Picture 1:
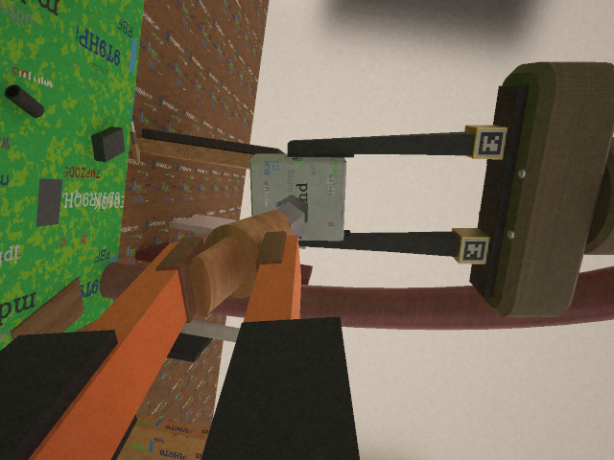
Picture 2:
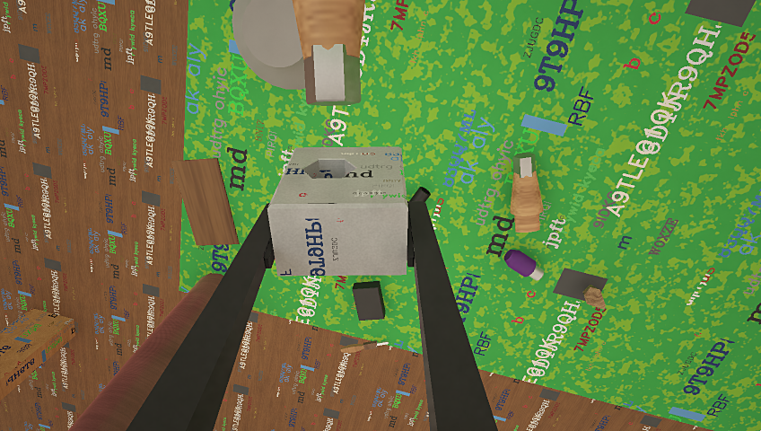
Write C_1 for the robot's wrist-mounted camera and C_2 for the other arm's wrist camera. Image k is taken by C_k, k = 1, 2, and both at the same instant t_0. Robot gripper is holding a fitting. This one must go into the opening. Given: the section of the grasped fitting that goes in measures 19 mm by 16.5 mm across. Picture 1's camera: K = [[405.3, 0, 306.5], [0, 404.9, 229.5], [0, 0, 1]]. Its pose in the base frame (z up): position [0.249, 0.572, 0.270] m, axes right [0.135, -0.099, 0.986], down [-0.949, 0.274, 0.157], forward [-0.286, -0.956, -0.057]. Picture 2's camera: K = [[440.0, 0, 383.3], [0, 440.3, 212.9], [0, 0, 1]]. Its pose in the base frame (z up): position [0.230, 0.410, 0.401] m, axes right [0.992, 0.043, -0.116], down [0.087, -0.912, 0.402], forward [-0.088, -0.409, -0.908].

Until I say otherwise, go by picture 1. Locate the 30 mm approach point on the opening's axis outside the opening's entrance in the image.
[289, 230]

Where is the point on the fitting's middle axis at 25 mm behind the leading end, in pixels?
[266, 237]

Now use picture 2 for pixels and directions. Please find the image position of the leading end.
[333, 103]

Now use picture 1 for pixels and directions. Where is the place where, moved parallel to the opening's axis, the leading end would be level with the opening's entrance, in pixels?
[291, 206]

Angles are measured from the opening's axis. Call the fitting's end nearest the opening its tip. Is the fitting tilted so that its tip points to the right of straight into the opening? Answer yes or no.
yes

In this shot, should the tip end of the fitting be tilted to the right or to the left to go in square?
It should be tilted to the left.

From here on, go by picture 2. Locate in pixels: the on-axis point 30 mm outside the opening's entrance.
[323, 86]

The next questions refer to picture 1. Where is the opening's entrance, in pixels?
[291, 212]

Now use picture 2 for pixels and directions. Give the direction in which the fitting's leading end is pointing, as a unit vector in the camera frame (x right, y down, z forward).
[0.03, 0.99, 0.15]

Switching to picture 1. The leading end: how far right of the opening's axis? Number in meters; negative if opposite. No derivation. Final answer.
-0.0006

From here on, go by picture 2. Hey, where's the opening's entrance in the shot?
[329, 167]

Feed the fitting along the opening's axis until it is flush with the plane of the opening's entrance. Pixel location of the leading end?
[337, 167]

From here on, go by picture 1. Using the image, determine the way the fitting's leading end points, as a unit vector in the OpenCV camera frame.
[0.36, -0.32, 0.88]

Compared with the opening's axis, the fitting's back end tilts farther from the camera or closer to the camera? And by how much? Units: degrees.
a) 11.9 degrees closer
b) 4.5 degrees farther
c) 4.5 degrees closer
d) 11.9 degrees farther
b

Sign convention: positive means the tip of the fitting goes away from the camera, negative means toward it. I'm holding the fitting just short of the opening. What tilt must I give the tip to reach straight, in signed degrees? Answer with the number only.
4.5

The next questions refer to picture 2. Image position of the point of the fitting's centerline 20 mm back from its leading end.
[330, 42]

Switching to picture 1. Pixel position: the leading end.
[289, 220]

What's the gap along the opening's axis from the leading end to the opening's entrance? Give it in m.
0.0240 m
